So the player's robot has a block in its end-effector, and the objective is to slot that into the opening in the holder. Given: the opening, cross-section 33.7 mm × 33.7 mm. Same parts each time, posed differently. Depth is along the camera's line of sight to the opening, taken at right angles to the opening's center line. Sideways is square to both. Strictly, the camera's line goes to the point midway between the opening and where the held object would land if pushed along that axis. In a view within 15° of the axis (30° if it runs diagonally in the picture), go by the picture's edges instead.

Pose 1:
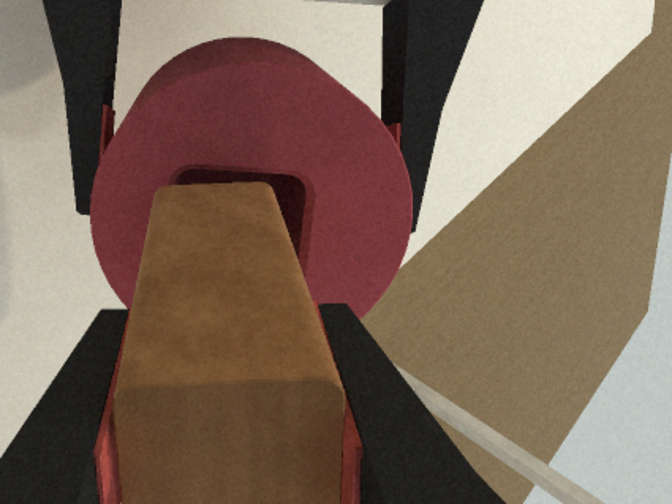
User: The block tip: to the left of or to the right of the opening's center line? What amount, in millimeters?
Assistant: Left, 6 mm
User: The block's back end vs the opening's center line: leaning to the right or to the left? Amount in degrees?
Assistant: Right, 1 degree
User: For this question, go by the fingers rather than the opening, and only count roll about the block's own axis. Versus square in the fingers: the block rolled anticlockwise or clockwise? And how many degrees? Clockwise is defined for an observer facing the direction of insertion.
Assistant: 0 degrees

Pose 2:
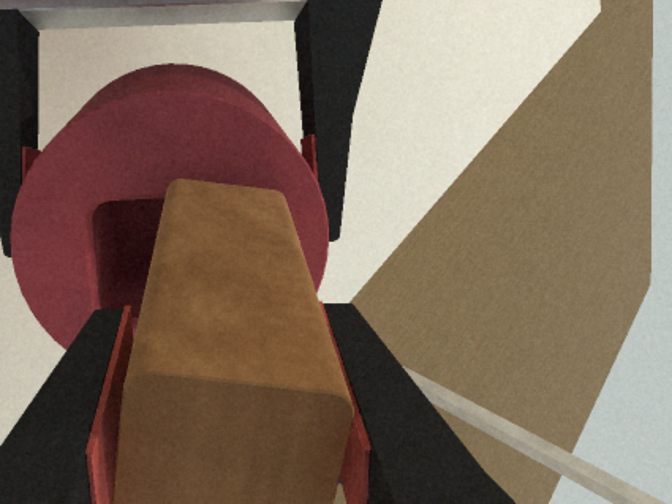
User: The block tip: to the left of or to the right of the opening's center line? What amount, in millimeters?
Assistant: Right, 16 mm
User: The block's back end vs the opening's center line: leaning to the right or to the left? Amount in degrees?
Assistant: Left, 3 degrees
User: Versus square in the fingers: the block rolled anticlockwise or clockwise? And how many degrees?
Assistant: Clockwise, 9 degrees

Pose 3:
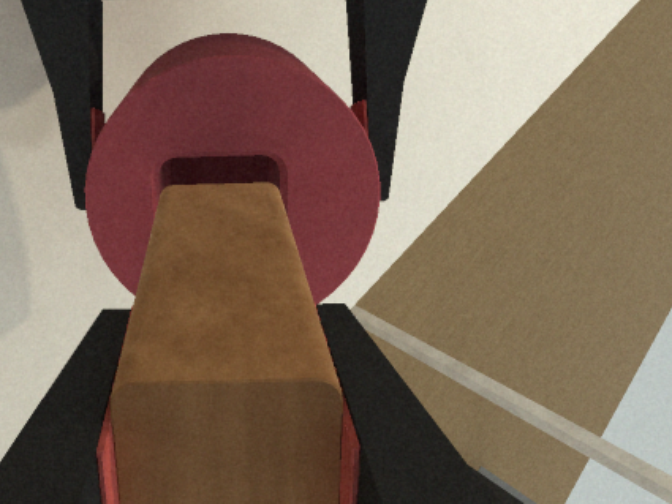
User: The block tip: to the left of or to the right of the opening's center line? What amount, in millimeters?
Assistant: 0 mm
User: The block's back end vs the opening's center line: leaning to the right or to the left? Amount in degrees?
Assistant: 0 degrees
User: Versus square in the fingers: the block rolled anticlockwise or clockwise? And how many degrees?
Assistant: 0 degrees

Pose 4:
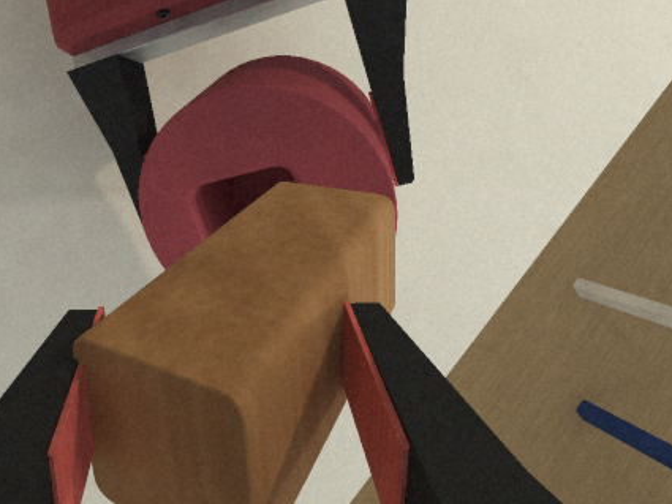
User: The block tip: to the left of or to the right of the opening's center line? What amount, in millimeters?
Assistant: Right, 22 mm
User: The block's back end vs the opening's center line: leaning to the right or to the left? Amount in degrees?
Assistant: Left, 18 degrees
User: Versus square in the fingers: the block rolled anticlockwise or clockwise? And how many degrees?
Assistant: Anticlockwise, 4 degrees

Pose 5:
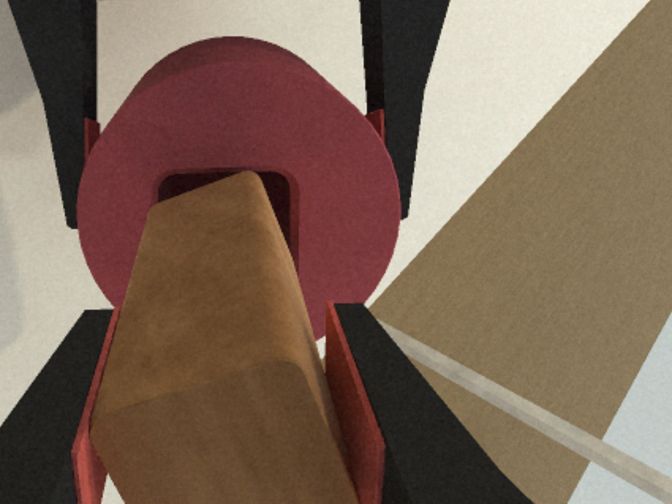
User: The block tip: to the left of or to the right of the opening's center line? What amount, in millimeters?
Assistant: Left, 1 mm
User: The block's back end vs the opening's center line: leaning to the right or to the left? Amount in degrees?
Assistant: 0 degrees
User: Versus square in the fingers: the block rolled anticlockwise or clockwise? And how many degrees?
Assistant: Anticlockwise, 20 degrees

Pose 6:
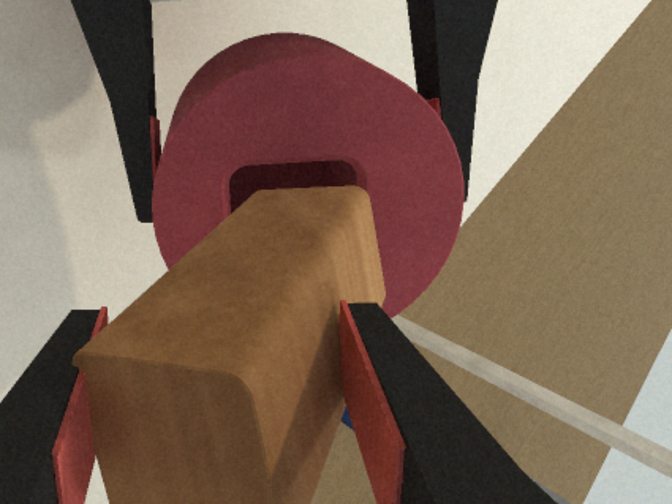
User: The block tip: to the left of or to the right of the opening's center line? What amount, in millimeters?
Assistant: Right, 3 mm
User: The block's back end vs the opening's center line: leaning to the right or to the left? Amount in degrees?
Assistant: Left, 25 degrees
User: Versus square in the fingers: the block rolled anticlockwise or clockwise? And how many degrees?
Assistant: Anticlockwise, 11 degrees

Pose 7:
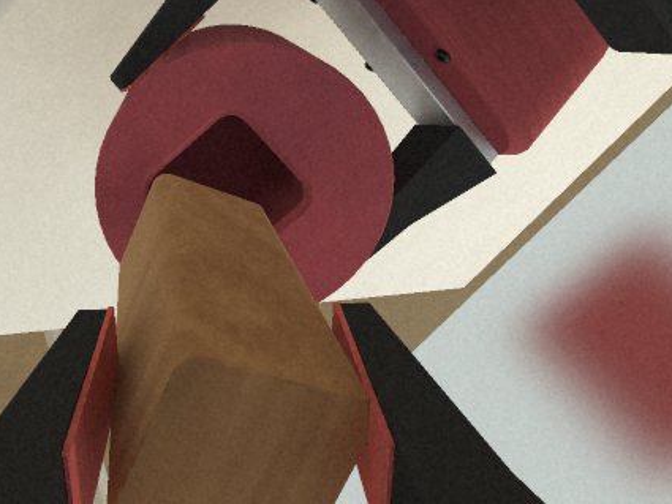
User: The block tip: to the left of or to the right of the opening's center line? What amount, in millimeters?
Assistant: Left, 11 mm
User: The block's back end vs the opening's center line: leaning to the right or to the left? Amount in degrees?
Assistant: Right, 5 degrees
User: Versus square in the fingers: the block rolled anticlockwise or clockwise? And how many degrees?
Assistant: Clockwise, 24 degrees

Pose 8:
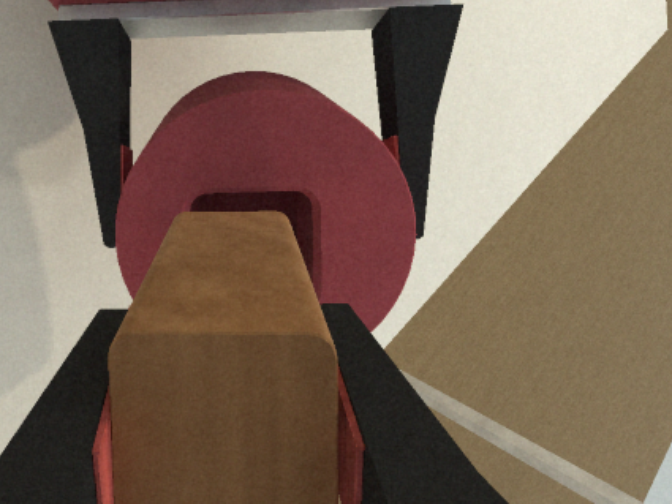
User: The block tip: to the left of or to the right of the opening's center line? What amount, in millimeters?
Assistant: Left, 6 mm
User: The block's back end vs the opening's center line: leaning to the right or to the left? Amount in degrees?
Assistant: Left, 1 degree
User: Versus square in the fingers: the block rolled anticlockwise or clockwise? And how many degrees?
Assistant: Clockwise, 1 degree
